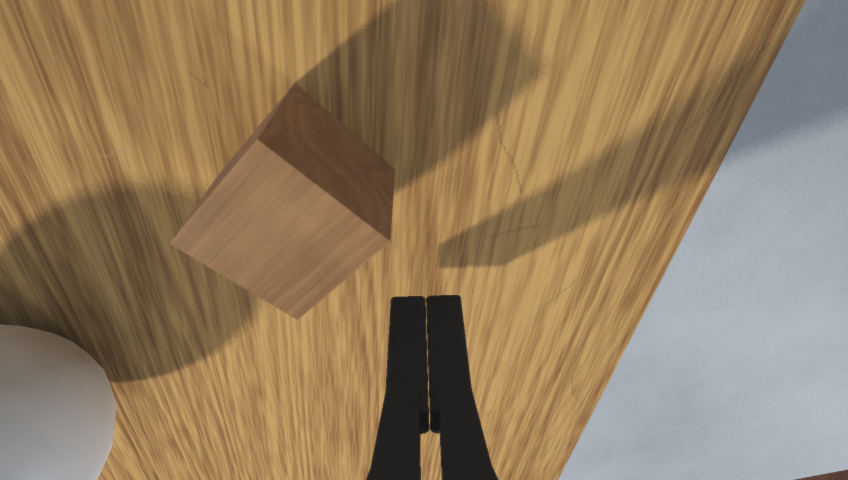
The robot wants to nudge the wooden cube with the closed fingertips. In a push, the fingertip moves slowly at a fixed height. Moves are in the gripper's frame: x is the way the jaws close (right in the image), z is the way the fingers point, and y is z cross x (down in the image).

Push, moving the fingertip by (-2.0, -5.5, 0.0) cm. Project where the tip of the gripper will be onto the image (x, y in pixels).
(335, 140)

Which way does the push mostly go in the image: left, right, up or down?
up

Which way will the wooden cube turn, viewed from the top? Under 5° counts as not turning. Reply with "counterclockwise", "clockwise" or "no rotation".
counterclockwise
